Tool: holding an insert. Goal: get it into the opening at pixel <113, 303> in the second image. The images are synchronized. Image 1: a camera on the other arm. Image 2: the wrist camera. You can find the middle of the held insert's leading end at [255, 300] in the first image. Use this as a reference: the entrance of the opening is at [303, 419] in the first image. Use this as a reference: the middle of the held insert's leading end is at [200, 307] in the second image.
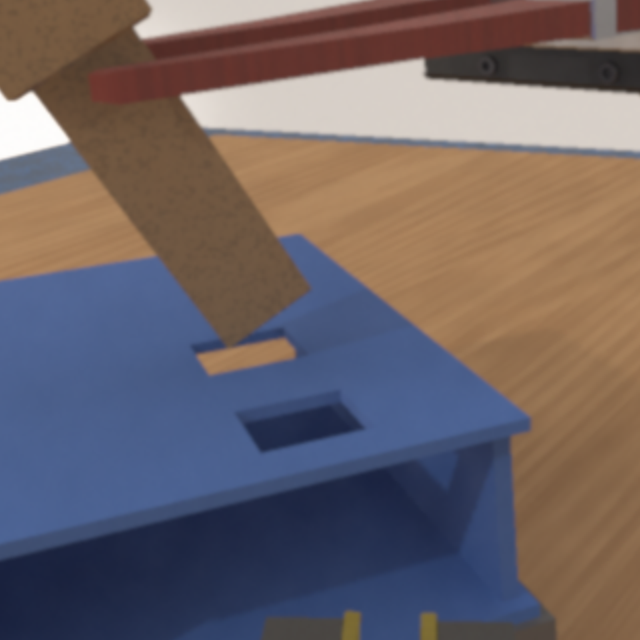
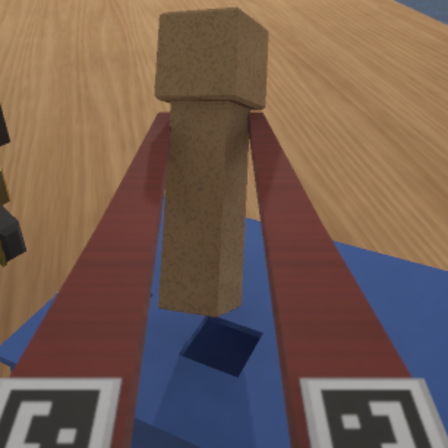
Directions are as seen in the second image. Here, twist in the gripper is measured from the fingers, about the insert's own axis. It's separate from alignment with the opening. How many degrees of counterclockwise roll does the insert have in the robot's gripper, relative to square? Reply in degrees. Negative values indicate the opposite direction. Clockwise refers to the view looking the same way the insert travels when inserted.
-24
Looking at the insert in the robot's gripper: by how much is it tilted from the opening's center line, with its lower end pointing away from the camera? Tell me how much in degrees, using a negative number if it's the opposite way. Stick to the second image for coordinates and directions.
-29
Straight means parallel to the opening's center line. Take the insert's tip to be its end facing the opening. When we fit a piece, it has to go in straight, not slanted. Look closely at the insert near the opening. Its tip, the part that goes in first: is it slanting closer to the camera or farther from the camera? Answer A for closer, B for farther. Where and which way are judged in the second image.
A
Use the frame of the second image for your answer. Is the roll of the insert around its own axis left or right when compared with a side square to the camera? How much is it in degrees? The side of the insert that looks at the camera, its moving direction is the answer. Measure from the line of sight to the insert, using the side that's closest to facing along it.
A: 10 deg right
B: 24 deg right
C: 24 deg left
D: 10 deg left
C
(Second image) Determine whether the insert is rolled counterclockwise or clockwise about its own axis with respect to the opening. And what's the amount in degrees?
2 deg counterclockwise
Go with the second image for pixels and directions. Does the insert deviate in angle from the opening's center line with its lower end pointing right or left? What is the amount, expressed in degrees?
6 deg left
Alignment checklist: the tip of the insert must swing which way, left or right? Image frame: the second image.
right
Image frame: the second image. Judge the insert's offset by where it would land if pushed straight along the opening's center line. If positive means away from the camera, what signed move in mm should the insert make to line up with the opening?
+17.3 mm
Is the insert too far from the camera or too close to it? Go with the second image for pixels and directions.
Too close to the camera, by 17.3 mm.
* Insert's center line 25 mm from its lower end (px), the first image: [178, 192]
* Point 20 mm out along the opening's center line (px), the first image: [290, 296]
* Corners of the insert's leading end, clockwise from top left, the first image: [203, 309], [278, 255], [310, 290], [231, 348]
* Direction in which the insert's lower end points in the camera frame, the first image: [0.38, 0.73, 0.56]
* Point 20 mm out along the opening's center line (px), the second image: [108, 247]
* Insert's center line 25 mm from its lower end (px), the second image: [205, 214]
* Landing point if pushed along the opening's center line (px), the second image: [201, 339]
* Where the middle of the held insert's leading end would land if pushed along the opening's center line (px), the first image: [262, 358]
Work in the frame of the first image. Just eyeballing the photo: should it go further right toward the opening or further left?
It should go further right.
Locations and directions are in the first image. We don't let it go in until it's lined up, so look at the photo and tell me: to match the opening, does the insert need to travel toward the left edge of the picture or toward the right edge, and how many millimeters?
Toward the right edge, 5.6 mm
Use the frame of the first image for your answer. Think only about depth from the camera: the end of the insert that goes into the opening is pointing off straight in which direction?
Away from the camera
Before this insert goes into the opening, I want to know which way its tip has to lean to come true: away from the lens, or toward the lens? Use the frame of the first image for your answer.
Toward the lens
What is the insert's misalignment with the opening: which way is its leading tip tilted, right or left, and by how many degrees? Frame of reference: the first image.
Right, 25 degrees
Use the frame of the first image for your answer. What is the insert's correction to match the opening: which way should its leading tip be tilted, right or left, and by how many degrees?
Left, 25 degrees
